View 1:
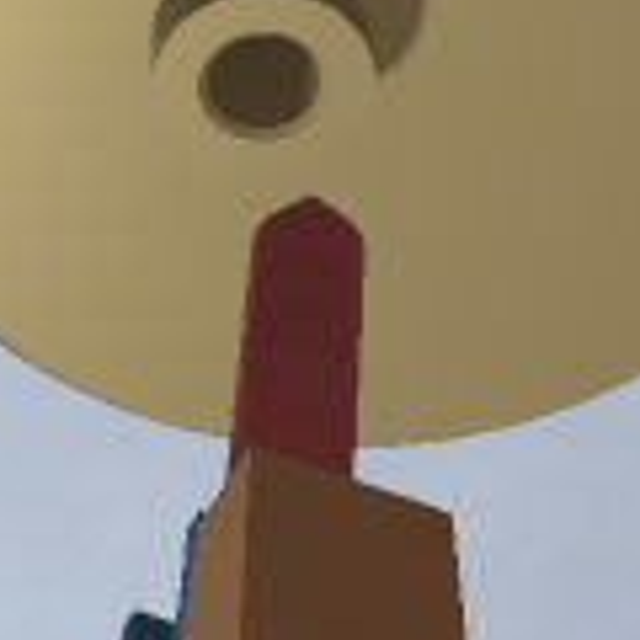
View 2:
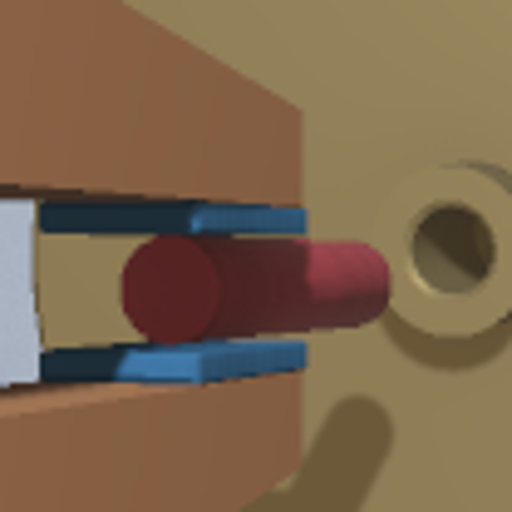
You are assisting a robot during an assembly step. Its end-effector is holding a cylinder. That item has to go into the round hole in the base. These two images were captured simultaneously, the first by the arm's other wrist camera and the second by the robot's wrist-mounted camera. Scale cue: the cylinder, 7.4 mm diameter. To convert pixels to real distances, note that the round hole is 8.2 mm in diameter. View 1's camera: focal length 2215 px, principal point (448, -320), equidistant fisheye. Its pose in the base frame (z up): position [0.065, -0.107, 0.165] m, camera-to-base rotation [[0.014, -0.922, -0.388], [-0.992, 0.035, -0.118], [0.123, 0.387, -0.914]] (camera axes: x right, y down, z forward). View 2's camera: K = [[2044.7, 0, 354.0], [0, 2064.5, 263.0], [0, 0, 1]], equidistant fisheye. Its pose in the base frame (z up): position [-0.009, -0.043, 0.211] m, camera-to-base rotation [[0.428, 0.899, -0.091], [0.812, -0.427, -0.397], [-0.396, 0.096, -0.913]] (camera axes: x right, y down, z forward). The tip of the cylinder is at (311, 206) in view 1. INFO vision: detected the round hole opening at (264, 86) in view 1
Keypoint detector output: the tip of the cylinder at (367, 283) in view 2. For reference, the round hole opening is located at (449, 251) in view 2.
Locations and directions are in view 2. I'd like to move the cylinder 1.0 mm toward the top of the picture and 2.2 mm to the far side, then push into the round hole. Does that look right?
Not yet. That move goes the wrong way. Swing the cylinder's rear end 4° toward the bottom of the picture and 6° to the far side, pivoting on its tip. Shift the cylinder 1.0 mm toward the top of the picture and 2.2 mm to the near side. Then guide it straight in.

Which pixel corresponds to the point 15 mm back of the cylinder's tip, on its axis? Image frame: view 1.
(299, 359)

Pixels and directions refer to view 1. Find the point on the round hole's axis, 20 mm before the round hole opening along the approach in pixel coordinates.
(280, 255)

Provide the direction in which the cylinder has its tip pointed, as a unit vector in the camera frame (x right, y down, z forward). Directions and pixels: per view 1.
[0.00, -0.43, 0.90]

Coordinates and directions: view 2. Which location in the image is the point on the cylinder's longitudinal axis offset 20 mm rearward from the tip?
(289, 286)

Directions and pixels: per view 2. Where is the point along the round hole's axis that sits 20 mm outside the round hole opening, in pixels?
(367, 272)

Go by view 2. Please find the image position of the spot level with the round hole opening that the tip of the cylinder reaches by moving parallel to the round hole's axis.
(431, 266)

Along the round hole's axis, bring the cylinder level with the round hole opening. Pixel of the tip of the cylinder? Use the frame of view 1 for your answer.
(296, 79)
